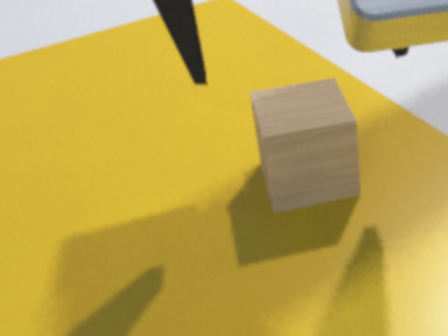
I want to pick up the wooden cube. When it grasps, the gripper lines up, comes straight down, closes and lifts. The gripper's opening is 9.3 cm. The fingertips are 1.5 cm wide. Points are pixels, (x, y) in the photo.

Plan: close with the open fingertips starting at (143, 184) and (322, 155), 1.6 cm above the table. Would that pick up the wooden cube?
No.
